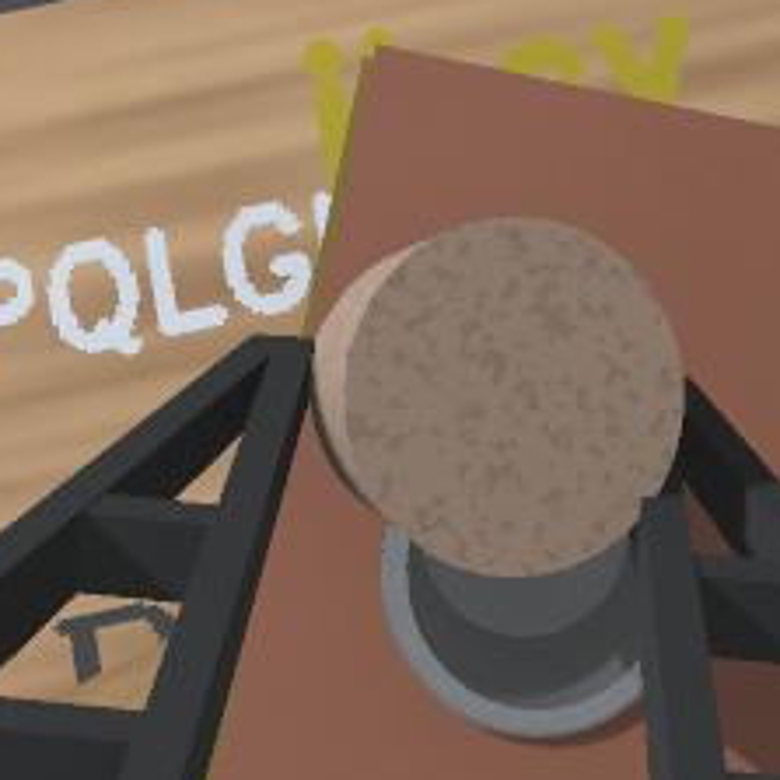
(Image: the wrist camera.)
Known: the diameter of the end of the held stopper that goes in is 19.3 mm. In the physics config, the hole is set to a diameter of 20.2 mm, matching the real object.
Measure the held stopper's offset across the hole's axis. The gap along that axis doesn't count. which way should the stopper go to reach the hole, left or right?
right

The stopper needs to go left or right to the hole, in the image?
Right

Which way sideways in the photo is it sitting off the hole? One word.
left

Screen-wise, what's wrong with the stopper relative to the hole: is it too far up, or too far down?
It's too far up on the screen.

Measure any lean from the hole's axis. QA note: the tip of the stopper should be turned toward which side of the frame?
Right

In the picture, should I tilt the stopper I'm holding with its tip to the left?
No
